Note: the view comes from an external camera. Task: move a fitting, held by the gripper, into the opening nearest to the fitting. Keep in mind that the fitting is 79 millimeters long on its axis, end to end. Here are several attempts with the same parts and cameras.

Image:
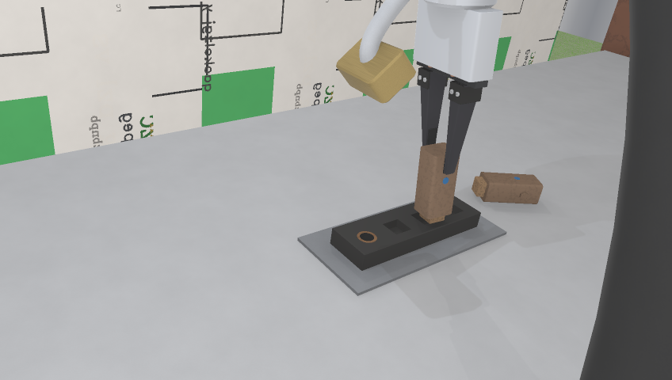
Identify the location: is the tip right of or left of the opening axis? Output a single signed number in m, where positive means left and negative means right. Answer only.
-0.0074

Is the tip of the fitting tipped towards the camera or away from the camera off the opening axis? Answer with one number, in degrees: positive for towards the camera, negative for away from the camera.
1

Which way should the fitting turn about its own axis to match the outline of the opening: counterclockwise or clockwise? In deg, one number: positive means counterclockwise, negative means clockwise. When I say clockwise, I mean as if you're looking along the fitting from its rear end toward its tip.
11

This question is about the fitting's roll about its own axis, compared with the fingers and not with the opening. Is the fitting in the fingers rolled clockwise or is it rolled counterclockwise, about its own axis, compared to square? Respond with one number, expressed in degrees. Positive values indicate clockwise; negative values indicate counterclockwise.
1

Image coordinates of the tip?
(431, 218)

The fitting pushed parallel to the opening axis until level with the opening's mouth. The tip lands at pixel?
(431, 219)

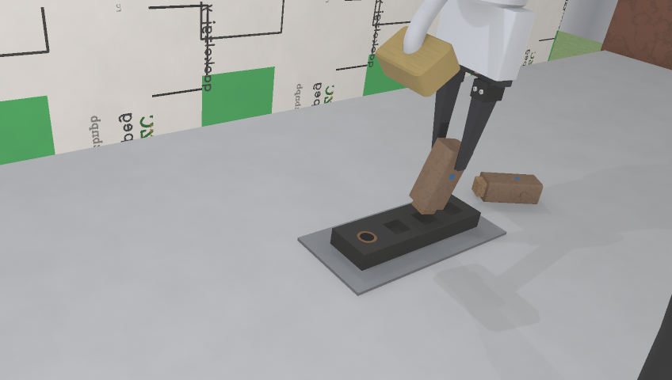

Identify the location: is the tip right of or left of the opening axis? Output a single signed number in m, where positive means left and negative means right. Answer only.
0.0040

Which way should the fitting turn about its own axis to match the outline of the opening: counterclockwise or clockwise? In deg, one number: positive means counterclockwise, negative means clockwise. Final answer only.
6

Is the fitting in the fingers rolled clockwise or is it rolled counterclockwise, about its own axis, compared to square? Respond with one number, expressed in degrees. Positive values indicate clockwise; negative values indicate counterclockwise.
-1

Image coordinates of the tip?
(422, 209)

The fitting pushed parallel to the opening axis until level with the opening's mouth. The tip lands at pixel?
(421, 215)

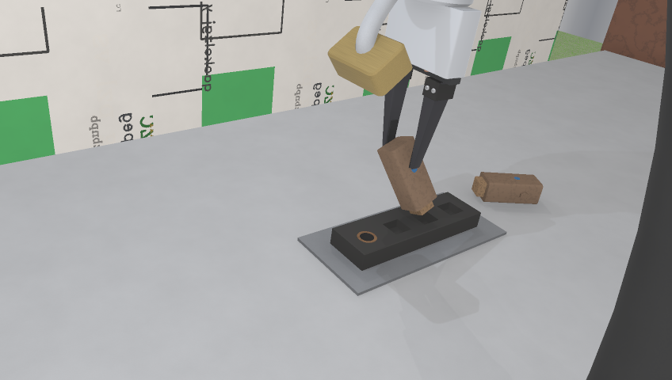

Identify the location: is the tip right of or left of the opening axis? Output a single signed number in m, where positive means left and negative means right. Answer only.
0.0042

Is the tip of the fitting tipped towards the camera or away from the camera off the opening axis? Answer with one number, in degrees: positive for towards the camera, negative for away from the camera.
0

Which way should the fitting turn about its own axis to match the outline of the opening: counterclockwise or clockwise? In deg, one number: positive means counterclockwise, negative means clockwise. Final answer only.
0

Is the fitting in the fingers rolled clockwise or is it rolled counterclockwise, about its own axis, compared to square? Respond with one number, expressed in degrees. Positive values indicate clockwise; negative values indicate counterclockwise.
-4

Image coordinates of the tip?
(422, 210)

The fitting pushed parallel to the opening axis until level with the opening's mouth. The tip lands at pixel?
(420, 217)

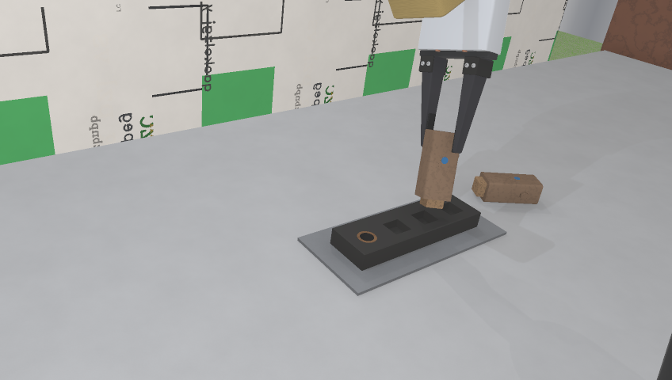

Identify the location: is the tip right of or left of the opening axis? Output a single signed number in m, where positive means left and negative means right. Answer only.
-0.0038

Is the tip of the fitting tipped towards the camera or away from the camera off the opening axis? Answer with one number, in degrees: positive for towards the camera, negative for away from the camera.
20

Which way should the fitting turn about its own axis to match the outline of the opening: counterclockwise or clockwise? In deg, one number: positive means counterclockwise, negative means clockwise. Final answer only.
27

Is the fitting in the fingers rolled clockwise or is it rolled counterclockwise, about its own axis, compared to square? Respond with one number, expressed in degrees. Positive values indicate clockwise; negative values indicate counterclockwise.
27

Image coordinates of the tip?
(431, 206)

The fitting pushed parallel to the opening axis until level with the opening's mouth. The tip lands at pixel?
(428, 217)
